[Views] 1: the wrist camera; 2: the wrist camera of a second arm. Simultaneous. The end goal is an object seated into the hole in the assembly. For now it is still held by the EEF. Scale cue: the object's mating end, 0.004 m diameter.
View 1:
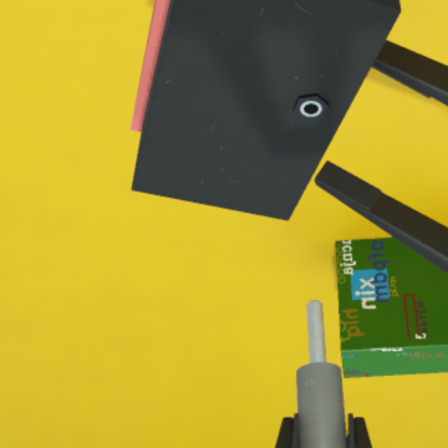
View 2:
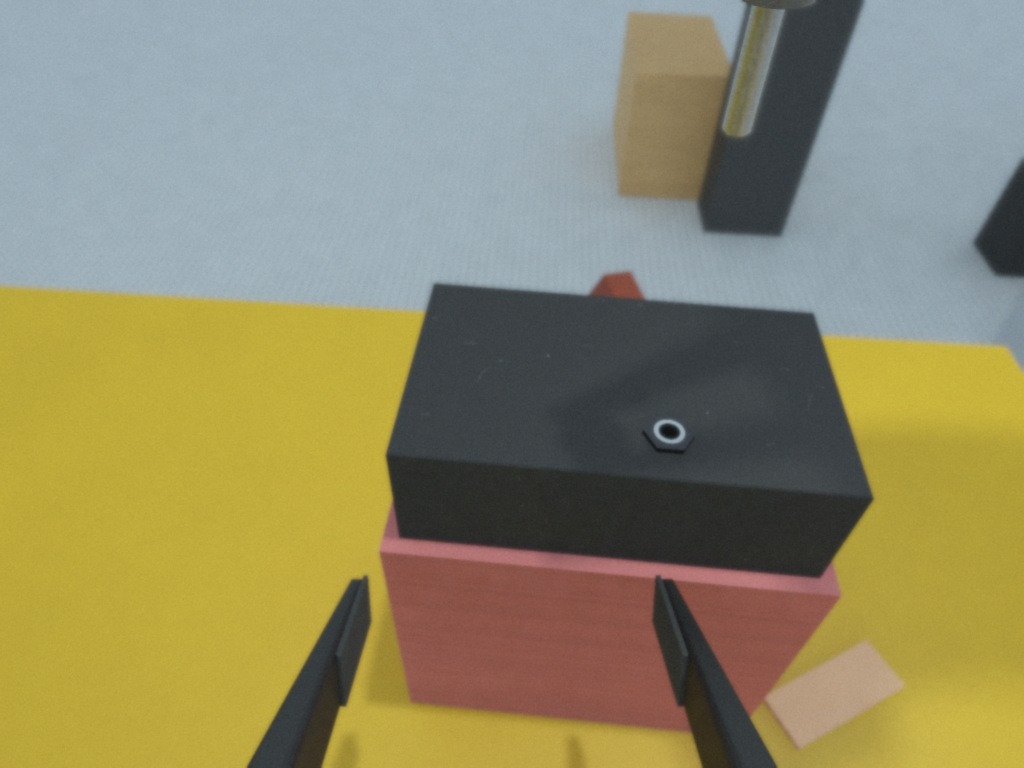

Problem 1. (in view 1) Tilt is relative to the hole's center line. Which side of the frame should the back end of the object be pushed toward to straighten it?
Left

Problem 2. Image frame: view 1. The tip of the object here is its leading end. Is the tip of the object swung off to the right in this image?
No.

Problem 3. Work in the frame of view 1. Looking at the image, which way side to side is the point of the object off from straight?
Left

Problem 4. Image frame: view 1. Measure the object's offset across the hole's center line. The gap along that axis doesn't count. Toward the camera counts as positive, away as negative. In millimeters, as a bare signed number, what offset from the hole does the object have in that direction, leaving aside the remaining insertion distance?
-2.8

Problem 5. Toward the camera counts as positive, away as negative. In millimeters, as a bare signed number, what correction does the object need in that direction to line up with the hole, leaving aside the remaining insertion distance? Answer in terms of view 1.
2.8

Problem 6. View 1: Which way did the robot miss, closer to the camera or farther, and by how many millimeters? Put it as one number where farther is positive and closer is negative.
+2.8 mm
